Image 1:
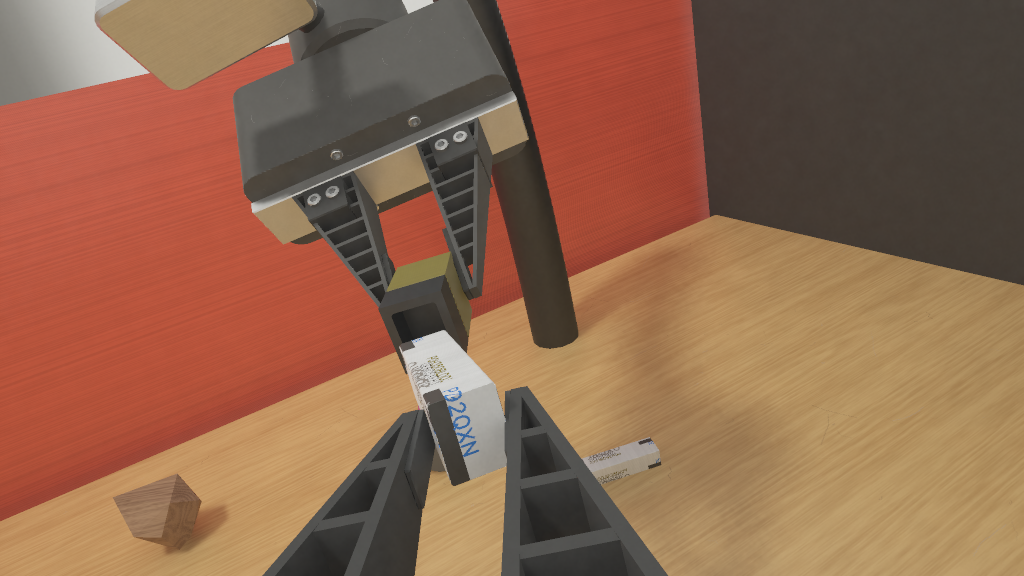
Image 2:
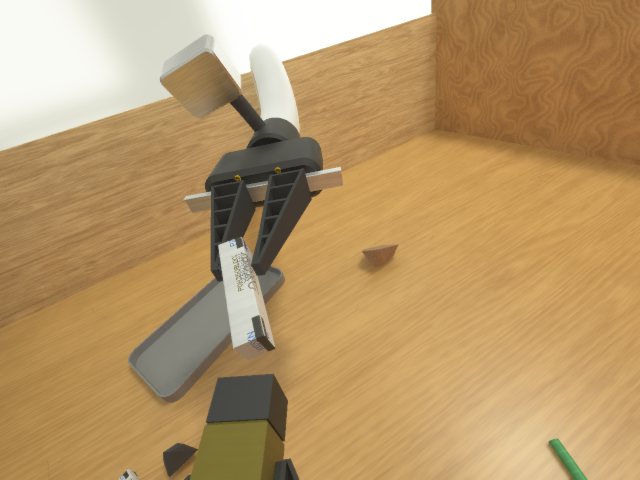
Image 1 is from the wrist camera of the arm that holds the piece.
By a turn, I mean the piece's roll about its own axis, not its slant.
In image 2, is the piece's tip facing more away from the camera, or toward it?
toward
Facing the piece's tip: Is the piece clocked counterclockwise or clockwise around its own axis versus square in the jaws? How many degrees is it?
clockwise, 2°
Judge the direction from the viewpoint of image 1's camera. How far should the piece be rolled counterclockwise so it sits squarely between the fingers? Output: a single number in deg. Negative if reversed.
-2
